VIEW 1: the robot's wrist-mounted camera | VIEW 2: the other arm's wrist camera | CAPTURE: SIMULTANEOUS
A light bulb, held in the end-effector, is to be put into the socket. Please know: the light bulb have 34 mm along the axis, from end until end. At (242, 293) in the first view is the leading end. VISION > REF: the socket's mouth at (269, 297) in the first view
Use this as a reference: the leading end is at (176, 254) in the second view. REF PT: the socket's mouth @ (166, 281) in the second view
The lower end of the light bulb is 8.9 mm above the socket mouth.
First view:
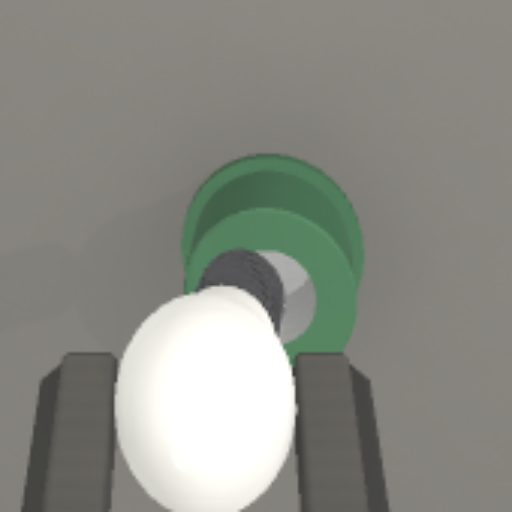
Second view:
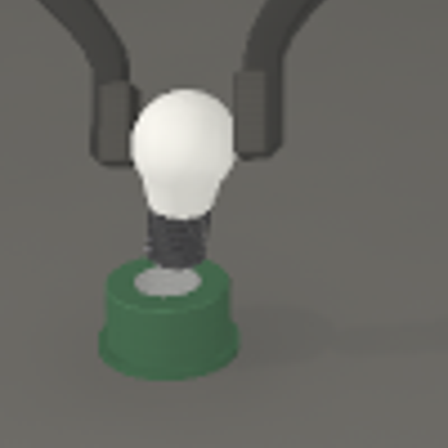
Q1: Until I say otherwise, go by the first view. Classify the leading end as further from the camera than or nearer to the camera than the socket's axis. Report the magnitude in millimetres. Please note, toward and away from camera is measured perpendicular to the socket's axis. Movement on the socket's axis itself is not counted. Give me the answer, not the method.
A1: 5.2 mm nearer

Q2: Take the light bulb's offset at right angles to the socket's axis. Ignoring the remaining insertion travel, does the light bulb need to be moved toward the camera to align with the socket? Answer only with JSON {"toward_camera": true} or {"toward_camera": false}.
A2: {"toward_camera": false}

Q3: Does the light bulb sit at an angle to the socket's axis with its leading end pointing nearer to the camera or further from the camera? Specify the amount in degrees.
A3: 6° further

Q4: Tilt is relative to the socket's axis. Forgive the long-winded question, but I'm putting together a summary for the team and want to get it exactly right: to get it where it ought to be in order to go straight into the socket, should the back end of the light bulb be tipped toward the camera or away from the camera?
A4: Away

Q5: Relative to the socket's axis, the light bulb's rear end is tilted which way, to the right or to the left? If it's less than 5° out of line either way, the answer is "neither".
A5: Left

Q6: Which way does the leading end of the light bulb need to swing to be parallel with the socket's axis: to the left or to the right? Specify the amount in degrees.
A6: 6° left

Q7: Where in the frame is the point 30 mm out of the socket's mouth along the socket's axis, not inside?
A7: (261, 457)

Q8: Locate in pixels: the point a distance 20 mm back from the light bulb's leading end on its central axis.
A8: (213, 375)

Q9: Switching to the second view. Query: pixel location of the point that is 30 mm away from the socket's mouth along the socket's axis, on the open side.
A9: (163, 141)

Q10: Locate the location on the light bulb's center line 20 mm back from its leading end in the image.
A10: (182, 164)

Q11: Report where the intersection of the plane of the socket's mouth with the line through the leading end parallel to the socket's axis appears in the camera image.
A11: (177, 295)

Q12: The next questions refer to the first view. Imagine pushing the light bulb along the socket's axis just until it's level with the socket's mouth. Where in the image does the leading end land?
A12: (246, 258)

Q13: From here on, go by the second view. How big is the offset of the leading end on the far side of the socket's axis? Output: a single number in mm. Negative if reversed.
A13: -6.1

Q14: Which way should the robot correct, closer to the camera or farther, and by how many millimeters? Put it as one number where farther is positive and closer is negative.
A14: +6.1 mm
